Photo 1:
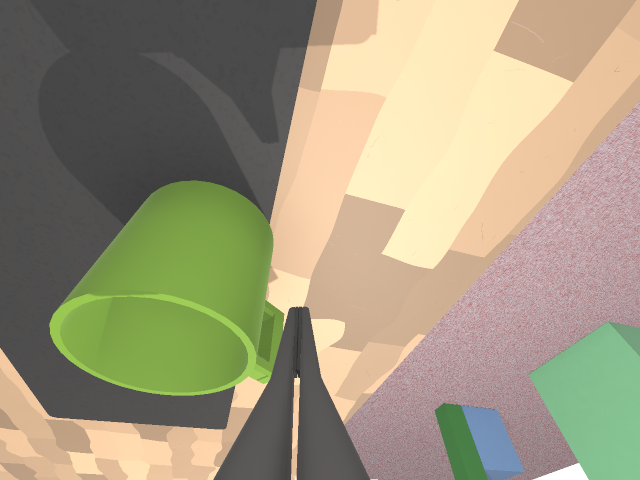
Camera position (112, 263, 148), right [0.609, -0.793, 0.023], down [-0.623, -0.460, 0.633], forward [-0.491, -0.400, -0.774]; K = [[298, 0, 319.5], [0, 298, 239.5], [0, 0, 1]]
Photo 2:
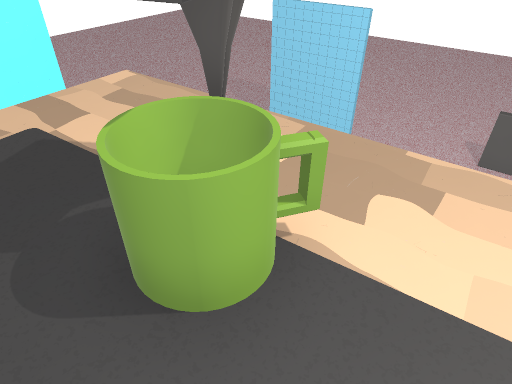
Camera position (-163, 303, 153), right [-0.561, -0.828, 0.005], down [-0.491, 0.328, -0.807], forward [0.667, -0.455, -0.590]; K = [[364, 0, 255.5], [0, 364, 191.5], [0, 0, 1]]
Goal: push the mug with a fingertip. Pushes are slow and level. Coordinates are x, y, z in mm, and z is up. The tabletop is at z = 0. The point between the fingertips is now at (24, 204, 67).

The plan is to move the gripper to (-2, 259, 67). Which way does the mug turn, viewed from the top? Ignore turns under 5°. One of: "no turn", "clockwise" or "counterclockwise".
counterclockwise

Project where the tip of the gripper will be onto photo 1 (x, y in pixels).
(150, 293)

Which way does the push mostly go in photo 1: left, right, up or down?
left

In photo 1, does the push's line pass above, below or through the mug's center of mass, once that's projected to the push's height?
Above it
